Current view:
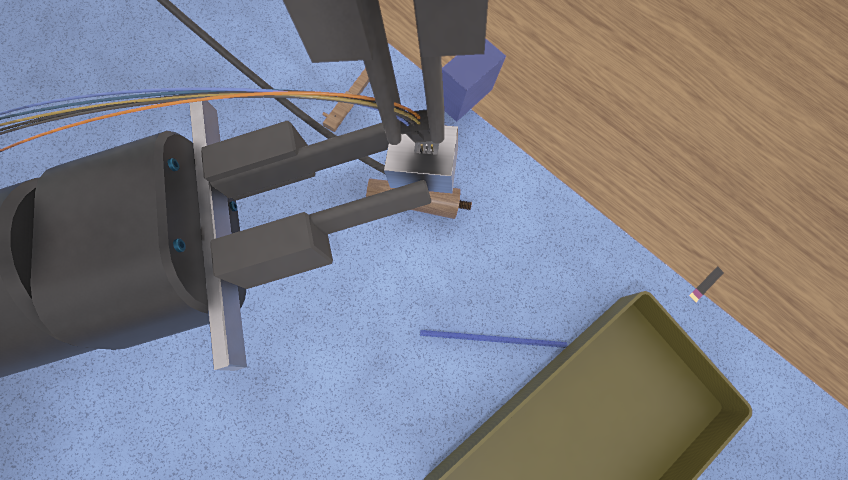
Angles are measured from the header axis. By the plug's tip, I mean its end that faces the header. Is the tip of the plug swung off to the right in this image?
Yes.
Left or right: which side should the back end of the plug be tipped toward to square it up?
Right
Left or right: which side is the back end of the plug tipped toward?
Left
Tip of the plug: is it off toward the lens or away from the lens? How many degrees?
Away from the lens, 14°
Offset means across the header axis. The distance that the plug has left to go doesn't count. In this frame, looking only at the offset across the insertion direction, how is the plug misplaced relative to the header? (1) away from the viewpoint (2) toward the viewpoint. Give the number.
1
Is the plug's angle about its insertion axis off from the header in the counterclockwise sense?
Yes.
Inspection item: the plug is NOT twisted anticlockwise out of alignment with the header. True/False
False
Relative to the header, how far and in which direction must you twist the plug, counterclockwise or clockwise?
Twist it 7° clockwise.
